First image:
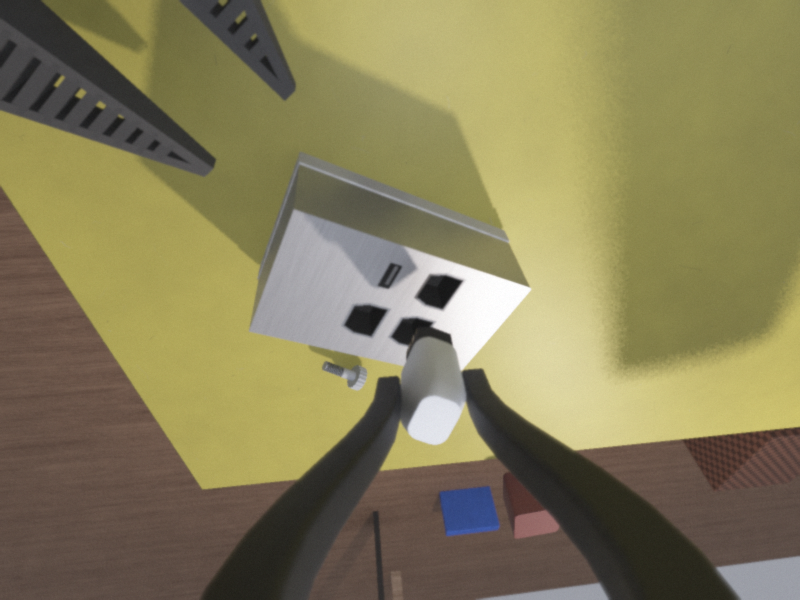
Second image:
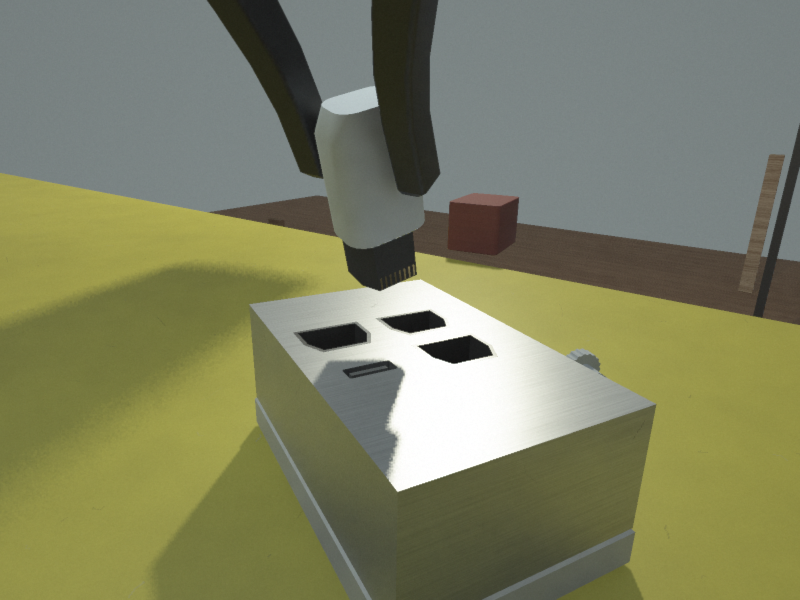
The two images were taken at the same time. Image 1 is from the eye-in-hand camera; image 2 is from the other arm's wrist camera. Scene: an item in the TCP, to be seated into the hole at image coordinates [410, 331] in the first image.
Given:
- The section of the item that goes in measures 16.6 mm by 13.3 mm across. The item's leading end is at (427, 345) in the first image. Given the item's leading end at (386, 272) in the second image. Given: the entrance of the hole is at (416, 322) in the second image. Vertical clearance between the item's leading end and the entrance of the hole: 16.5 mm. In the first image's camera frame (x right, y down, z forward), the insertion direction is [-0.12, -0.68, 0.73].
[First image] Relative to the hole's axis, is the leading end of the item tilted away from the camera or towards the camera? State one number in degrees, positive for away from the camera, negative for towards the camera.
21
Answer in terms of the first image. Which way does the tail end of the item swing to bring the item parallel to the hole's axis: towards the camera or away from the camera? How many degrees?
21 deg away
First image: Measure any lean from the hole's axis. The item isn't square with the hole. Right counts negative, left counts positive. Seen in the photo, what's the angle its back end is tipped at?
3°
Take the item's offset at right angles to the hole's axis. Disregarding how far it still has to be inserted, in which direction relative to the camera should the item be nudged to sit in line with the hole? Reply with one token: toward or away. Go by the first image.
away
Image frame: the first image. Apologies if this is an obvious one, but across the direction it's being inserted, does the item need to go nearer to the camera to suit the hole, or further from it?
further
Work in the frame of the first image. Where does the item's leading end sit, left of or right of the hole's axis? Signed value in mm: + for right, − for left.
5.7
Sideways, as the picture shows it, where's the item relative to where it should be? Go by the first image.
Too far right
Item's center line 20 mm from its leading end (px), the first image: (429, 372)
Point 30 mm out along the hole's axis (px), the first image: (420, 387)
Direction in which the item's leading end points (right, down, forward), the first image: [0.00, -0.39, 0.92]
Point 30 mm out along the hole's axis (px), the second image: (419, 220)
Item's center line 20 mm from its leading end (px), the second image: (377, 208)
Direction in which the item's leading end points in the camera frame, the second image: [0.10, 0.77, 0.63]
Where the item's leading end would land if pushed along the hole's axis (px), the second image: (385, 327)
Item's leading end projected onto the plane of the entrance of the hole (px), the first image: (421, 316)
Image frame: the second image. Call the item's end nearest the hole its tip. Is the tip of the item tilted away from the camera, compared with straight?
Yes
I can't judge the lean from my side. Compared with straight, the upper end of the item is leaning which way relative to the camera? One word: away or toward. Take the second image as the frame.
toward
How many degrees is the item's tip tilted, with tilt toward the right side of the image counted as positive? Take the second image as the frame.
6°
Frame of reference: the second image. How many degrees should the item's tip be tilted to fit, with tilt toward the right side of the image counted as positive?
-6°
